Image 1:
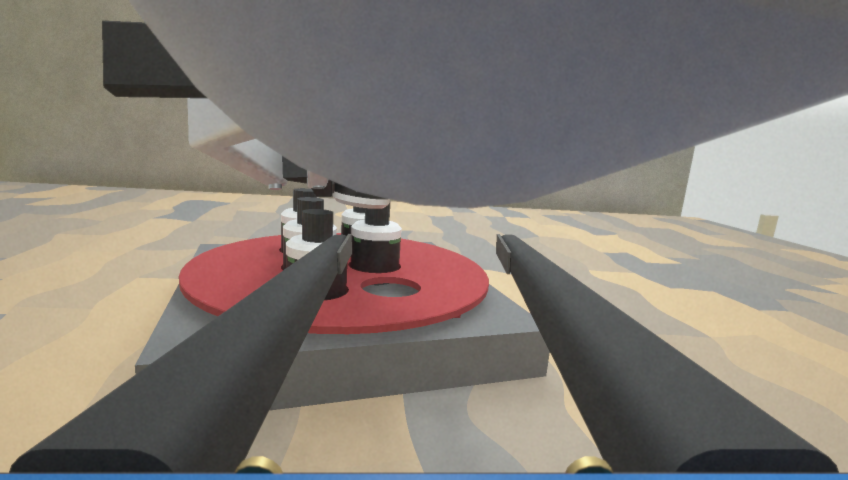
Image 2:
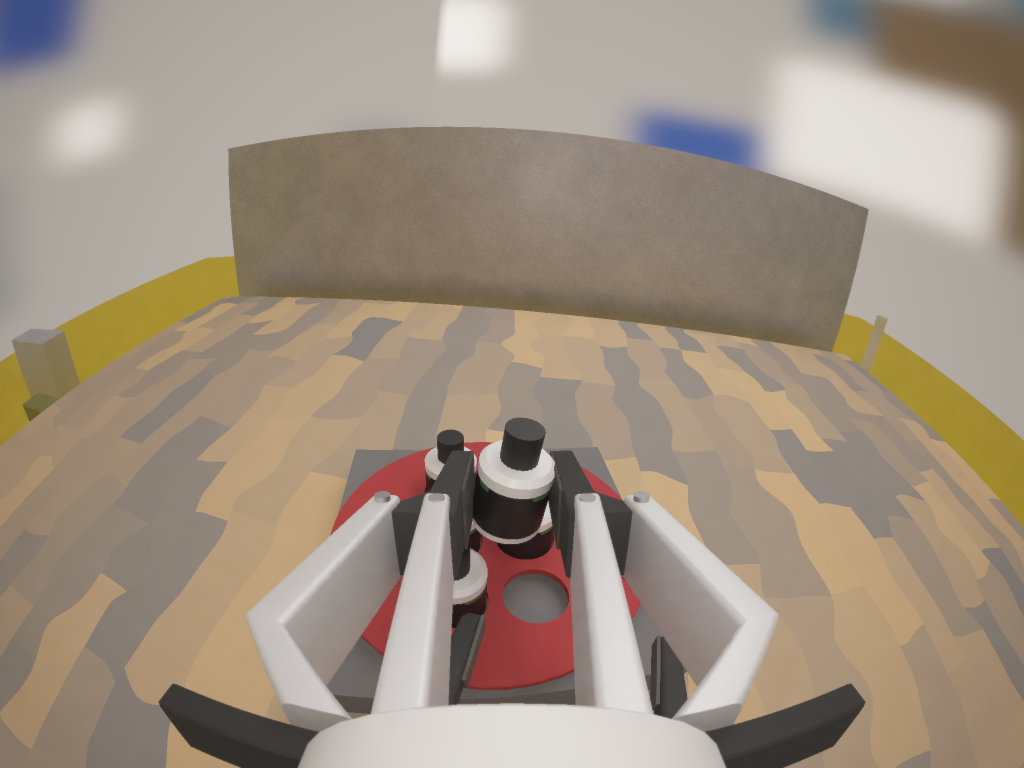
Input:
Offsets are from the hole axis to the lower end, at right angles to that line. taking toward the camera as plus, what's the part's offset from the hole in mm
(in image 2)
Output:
-6.5 mm
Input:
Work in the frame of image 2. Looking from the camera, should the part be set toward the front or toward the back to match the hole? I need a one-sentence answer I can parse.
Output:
It should be set toward the front.
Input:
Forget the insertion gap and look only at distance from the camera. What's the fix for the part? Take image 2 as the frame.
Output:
Move it toward the camera.
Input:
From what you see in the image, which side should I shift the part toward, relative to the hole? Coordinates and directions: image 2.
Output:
The right
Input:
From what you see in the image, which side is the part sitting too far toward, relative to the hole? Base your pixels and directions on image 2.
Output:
The left
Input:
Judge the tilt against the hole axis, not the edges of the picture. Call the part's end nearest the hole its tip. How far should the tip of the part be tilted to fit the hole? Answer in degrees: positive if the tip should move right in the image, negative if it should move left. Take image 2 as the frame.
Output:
+5°
